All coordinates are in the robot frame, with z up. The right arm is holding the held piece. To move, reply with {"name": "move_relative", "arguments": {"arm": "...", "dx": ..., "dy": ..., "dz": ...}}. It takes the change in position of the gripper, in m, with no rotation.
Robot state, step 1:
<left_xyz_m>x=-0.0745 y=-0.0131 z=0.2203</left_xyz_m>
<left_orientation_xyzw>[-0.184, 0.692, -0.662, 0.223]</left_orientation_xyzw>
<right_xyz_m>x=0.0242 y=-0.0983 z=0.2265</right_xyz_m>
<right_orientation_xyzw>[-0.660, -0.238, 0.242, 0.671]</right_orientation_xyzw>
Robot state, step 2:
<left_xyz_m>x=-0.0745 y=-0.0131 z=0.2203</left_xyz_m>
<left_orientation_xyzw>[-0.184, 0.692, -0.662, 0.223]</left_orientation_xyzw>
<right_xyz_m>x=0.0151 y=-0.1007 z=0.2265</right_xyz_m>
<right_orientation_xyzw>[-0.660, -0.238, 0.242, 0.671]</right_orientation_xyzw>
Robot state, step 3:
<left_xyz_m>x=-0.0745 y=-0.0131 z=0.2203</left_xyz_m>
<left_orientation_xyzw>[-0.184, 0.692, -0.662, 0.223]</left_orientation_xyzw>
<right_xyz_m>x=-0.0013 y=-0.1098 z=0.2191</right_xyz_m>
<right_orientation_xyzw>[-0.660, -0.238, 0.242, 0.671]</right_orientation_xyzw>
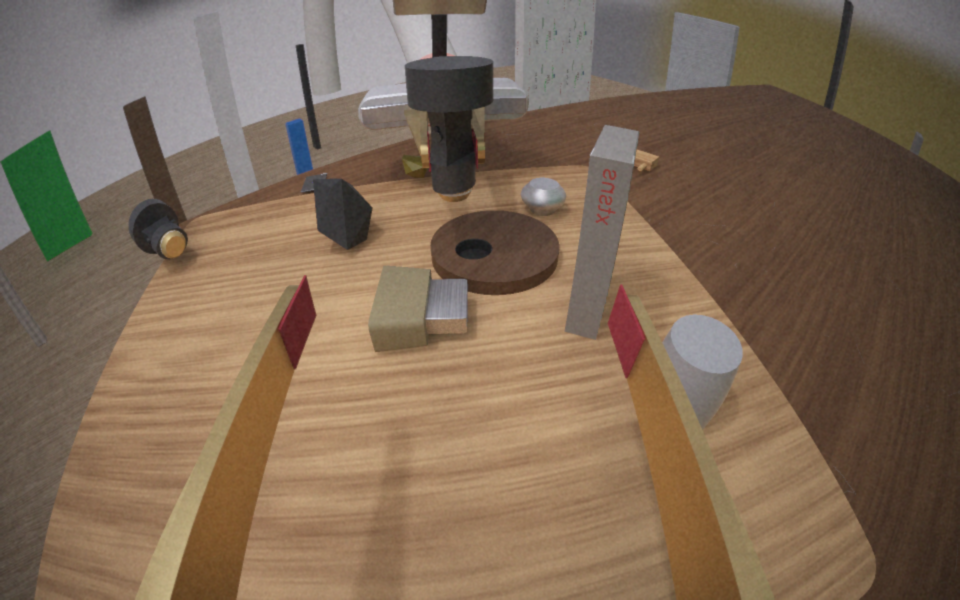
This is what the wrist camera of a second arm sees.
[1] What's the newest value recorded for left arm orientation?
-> [-0.184, 0.692, -0.662, 0.223]

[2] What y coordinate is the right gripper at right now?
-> -0.1098

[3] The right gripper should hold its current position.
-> {"name": "move_relative", "arguments": {"arm": "right", "dx": 0.0000, "dy": 0.0000, "dz": 0.0000}}

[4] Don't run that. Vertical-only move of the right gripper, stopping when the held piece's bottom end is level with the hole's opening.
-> {"name": "move_relative", "arguments": {"arm": "right", "dx": 0.0000, "dy": 0.0000, "dz": -0.0345}}
